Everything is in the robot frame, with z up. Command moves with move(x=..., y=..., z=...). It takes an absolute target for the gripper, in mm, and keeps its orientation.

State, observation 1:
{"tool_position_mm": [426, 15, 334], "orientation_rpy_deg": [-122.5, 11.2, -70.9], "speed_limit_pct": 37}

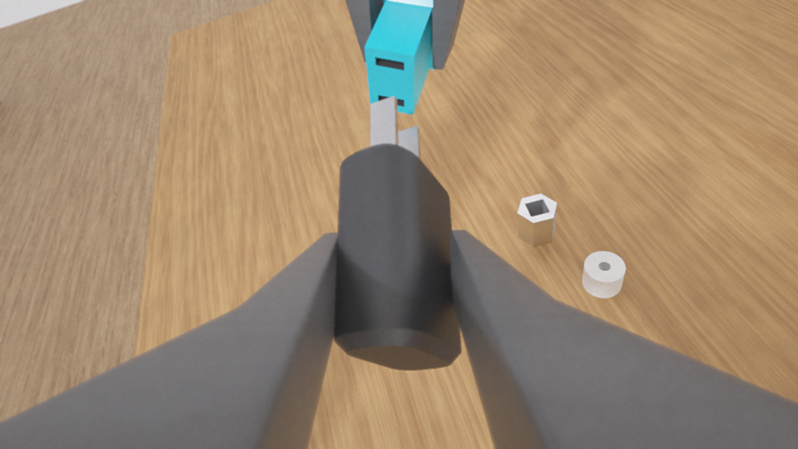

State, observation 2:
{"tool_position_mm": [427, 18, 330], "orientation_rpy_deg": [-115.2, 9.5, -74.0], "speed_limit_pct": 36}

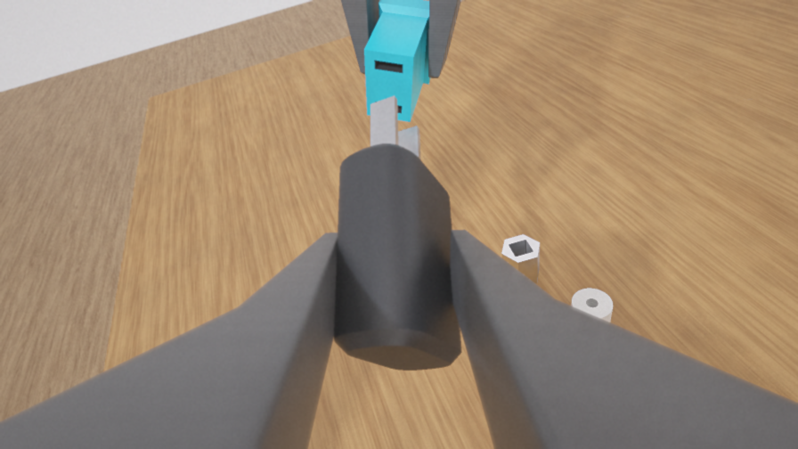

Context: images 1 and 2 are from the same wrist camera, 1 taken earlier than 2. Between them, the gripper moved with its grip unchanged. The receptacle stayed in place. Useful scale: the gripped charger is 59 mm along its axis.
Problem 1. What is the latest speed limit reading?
36%
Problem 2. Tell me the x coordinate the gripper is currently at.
427
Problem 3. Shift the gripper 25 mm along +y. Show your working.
Now at [427, 18, 330]
Move by [0, 25, 0]
x: 427 + 0 = 427
y: 18 + 25 = 43
z: 330 + 0 = 330
=> move(x=427, y=43, z=330)
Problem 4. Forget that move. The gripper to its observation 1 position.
move(x=426, y=15, z=334)
